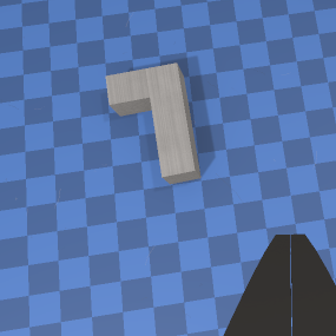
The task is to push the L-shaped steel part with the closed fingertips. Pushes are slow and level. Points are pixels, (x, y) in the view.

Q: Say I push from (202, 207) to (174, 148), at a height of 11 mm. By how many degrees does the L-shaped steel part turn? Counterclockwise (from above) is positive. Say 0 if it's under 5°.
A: 0
